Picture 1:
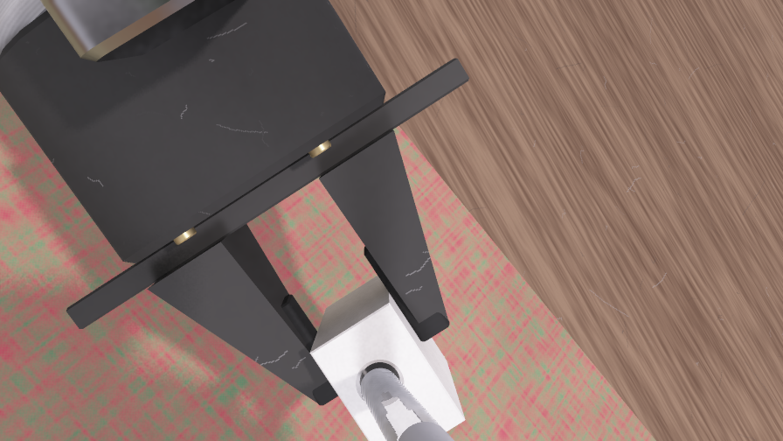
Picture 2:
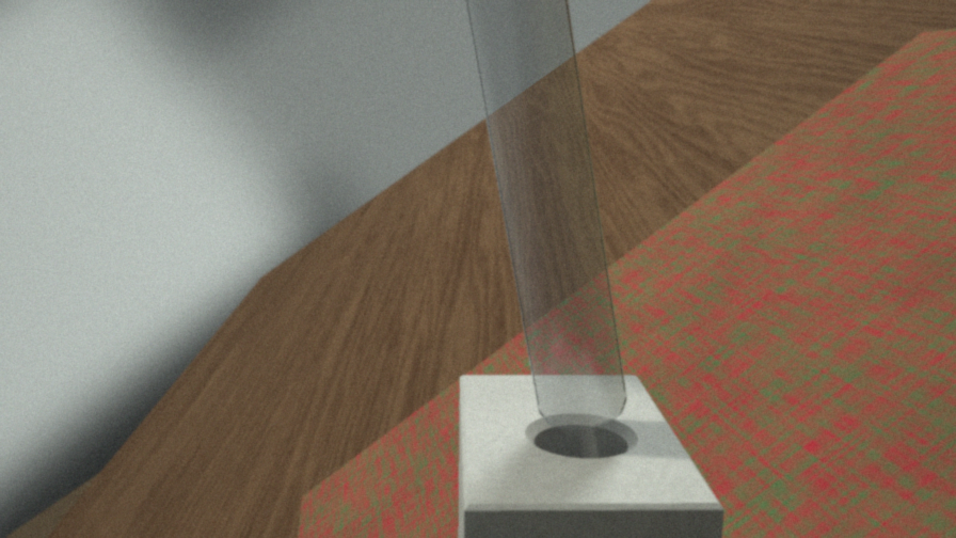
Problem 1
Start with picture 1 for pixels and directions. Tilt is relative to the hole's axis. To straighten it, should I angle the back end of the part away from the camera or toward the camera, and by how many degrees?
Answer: Away from the camera, 8 degrees

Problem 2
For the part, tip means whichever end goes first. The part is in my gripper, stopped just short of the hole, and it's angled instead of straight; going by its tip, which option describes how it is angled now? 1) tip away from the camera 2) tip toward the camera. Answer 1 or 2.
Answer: 1

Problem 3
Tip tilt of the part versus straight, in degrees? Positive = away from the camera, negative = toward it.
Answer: +8°

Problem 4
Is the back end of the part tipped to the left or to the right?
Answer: right
